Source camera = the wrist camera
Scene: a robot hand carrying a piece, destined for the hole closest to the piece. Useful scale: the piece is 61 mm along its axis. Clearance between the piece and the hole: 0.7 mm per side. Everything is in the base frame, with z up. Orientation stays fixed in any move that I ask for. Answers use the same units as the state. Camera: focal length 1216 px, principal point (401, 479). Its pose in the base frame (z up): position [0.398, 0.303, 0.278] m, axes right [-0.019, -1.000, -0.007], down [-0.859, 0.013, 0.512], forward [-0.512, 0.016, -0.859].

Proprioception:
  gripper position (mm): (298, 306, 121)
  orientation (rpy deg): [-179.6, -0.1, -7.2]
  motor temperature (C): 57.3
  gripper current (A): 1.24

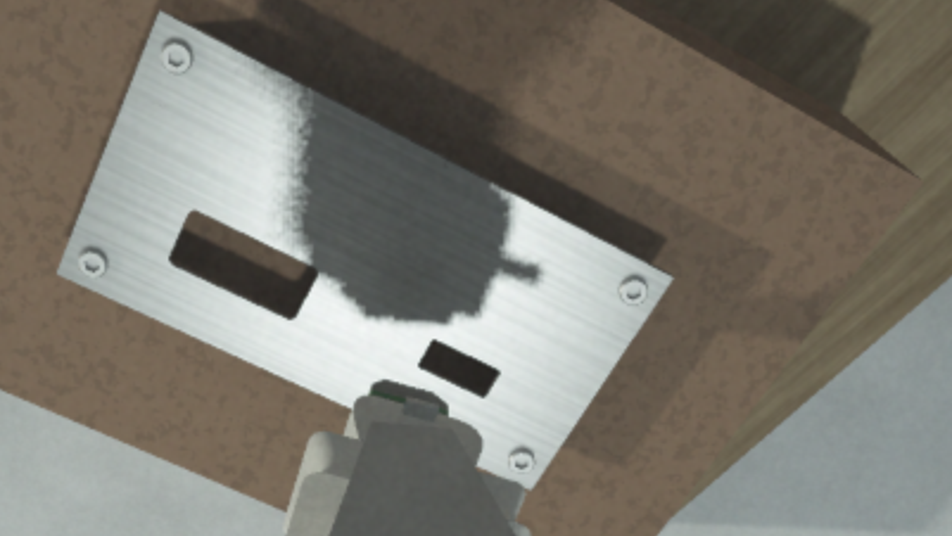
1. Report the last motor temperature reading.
57.3 C
